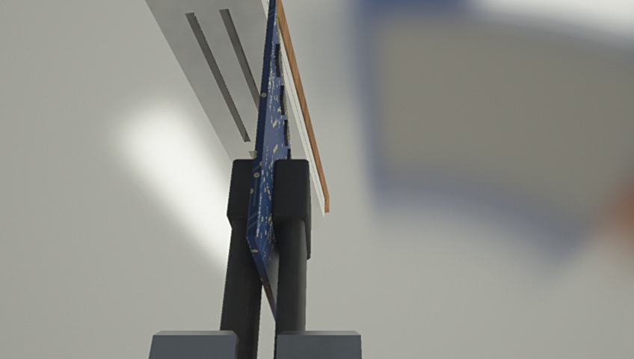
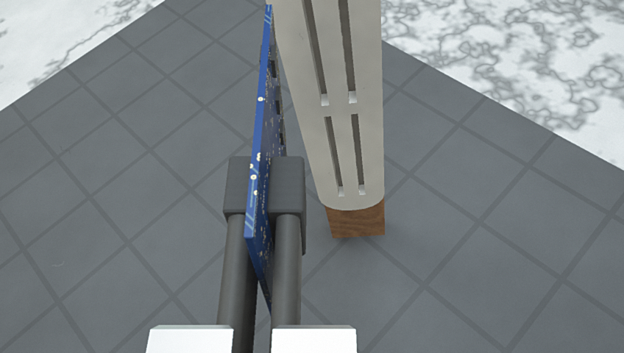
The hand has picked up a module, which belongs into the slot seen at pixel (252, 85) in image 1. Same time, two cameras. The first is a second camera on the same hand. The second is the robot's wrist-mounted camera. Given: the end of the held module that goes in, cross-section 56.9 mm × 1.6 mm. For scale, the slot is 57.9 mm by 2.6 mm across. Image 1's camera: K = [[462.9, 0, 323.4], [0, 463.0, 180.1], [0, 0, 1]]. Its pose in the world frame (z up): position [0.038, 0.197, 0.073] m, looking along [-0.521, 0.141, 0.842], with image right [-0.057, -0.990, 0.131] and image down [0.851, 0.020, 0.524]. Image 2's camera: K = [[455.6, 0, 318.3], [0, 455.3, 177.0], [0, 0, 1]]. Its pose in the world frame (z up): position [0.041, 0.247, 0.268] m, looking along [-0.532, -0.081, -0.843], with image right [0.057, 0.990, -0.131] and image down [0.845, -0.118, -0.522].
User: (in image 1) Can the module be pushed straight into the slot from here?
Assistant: No. Turn the module 8 degrees anticlockwise, as seen from its rear end. Shift the module 8.8 mm to the left and 11.7 mm further from the camera. Then slide it straight in.
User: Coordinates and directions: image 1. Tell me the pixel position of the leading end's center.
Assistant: (281, 82)
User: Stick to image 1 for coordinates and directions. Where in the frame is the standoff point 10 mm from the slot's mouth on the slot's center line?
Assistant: (249, 109)
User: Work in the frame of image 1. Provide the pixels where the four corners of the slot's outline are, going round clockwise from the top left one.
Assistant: (218, 9), (228, 8), (276, 139), (269, 140)
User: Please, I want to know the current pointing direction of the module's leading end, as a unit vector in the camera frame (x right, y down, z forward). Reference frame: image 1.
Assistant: [0.00, -0.85, 0.53]
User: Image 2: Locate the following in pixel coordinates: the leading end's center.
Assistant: (277, 85)
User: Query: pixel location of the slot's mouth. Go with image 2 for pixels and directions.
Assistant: (313, 39)
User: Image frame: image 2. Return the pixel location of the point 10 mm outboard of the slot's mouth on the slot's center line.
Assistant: (313, 64)
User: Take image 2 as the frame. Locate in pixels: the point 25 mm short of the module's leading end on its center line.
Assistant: (273, 154)
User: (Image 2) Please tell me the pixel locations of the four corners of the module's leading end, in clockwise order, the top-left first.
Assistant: (266, 6), (272, 6), (286, 140), (281, 140)
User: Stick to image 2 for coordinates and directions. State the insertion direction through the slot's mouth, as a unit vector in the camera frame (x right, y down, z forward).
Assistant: [-0.01, -0.85, 0.53]
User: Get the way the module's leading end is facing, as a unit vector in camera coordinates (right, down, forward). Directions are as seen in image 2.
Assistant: [0.00, -0.85, 0.53]
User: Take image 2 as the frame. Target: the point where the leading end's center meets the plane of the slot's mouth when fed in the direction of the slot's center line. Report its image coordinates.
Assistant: (278, 65)
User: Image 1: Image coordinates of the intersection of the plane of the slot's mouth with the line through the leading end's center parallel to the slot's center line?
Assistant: (283, 62)
